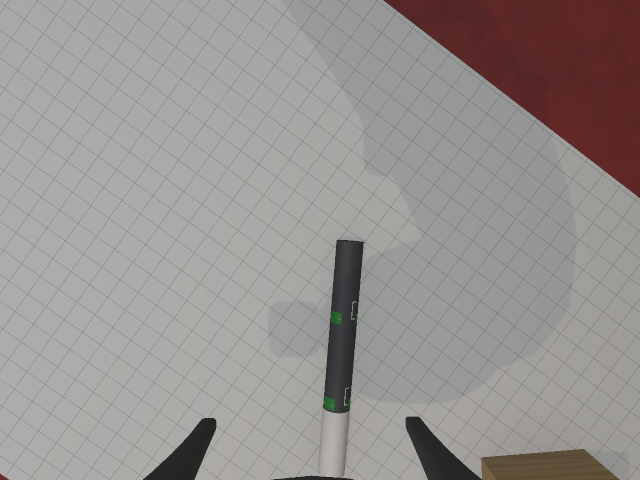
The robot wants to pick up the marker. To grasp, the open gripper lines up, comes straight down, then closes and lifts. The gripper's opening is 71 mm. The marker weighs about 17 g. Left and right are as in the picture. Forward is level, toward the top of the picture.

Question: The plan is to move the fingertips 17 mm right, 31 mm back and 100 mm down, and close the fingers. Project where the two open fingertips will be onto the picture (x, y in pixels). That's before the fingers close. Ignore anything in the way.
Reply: (280, 397) and (397, 396)

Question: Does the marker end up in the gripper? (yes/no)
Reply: yes

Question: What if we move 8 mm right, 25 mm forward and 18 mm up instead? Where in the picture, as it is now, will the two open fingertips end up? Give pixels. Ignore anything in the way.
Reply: (227, 376) and (441, 375)

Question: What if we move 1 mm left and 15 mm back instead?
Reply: (215, 462) and (403, 459)
